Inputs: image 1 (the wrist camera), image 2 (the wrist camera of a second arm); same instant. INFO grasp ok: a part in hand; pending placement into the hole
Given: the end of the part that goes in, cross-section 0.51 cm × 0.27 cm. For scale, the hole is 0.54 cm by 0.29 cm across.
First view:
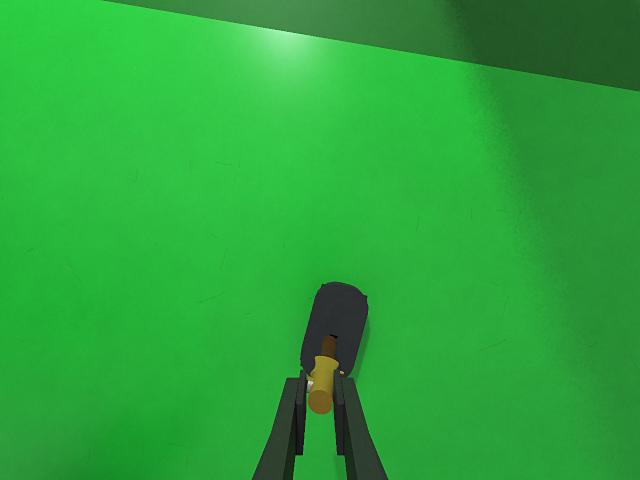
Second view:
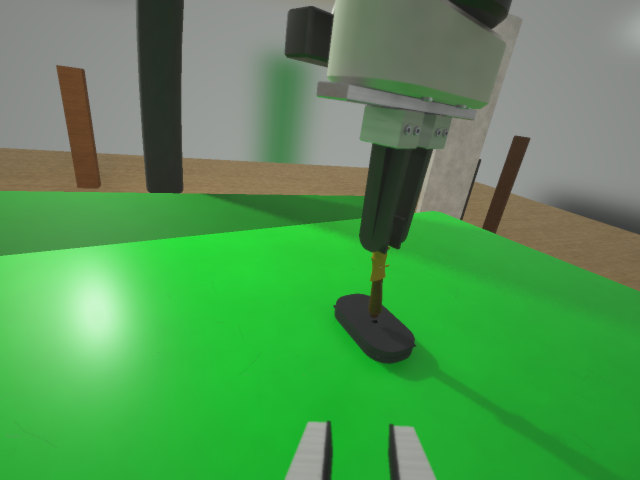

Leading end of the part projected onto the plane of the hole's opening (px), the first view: (329, 337)
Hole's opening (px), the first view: (333, 337)
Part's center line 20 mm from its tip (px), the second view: (376, 291)
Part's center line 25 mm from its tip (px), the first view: (327, 357)

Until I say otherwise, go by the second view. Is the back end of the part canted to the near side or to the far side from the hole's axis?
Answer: Near side

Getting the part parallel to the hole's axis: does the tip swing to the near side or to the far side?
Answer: Near side
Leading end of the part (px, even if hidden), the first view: (330, 340)
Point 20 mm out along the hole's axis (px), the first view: (335, 352)
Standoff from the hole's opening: 5 mm
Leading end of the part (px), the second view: (374, 316)
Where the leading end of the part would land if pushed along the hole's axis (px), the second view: (373, 322)

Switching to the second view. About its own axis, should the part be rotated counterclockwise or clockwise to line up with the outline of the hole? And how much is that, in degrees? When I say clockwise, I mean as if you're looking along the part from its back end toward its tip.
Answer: Hard to tell from this view: somewhere between 14° clockwise and 16° counterclockwise. A closer look or another angle would help.
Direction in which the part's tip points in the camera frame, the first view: [0.10, 0.08, 0.99]
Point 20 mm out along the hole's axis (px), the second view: (381, 297)

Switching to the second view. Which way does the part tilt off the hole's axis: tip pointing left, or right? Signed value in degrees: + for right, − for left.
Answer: 7
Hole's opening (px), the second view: (375, 321)
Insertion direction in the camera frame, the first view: [0.00, 0.00, 1.00]

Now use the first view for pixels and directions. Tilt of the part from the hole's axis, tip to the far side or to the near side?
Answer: Far side

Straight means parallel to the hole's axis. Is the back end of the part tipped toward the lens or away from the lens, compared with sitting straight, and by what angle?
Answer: Toward the lens, 5°
